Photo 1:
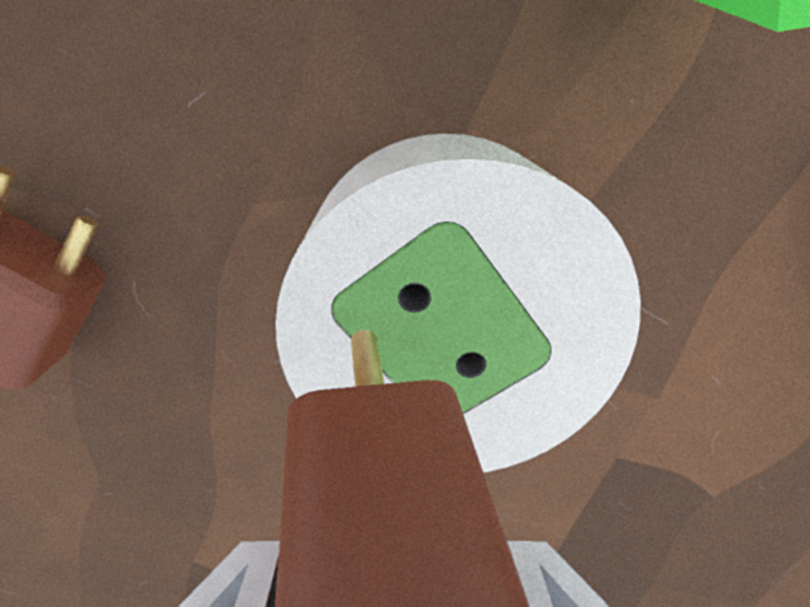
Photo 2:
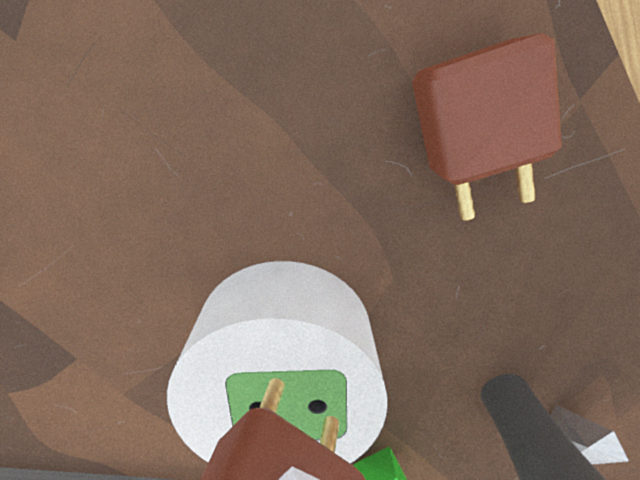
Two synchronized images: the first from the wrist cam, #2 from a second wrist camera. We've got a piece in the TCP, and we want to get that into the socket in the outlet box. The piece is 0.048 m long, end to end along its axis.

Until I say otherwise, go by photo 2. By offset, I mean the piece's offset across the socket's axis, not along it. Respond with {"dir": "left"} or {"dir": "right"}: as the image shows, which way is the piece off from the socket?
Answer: {"dir": "right"}
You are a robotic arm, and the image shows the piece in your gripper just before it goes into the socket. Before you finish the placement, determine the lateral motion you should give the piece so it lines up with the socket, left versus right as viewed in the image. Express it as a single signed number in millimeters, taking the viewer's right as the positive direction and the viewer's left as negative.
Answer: -5 mm
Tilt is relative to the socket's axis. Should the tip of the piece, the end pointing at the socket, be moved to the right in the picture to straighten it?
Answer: No
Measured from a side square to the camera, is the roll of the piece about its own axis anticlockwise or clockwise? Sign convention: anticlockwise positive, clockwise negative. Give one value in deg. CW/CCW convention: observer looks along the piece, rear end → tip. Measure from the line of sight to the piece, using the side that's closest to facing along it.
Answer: -25
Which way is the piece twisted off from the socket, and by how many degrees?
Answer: Clockwise, 38°
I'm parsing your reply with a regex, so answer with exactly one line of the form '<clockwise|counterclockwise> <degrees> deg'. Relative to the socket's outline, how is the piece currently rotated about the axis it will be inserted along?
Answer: clockwise 38 deg
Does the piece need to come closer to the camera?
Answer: No.
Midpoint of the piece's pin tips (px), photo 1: (364, 380)
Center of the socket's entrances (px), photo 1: (443, 332)
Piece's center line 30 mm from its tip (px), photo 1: (385, 551)
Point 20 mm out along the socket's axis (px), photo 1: (456, 397)
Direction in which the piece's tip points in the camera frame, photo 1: [-0.14, -0.54, 0.83]
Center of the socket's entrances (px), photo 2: (288, 407)
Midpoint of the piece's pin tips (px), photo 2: (304, 401)
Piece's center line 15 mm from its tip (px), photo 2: (292, 452)
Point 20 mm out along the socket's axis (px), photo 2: (283, 469)
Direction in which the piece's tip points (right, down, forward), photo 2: [0.19, -0.40, 0.90]
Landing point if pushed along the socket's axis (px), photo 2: (305, 373)
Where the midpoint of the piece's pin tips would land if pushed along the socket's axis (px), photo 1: (367, 348)
